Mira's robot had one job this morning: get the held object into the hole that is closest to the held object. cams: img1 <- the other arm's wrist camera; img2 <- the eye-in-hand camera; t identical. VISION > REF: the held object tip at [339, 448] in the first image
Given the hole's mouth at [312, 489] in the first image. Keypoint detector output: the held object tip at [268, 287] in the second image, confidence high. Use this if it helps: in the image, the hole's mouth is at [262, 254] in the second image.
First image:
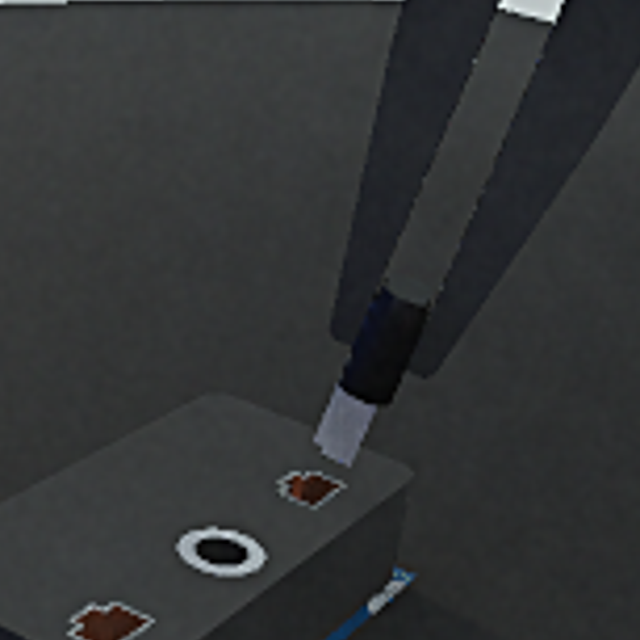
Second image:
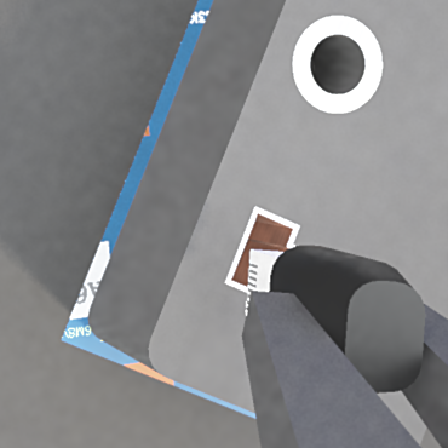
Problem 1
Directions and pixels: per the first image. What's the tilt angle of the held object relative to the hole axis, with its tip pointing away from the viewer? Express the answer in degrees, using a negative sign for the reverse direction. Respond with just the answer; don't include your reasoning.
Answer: +1.5
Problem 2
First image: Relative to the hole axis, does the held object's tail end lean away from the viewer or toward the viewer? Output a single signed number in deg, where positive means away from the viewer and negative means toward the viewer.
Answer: -1.5
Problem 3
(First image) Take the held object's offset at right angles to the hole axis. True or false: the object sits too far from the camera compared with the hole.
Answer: True
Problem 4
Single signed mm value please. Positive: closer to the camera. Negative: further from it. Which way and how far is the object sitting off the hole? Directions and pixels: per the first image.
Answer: -3.9
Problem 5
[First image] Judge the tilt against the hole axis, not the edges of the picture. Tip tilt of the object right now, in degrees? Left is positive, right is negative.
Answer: +11.6°
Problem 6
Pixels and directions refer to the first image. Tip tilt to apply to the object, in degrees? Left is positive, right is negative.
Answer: -11.6°
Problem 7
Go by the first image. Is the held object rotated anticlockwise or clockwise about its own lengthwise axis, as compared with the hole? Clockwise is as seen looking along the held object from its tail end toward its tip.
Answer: anticlockwise
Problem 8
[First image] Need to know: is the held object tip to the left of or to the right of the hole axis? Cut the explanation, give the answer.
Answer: right
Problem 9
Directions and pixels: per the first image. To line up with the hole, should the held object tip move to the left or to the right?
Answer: left
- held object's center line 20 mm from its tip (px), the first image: [376, 365]
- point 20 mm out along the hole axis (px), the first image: [328, 399]
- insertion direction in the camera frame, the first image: [-0.15, 0.87, 0.47]
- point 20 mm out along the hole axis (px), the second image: [339, 273]
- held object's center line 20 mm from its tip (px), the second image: [322, 310]
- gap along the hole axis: 8.1 mm
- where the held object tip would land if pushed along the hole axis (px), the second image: [240, 278]
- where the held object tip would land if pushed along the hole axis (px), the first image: [333, 484]
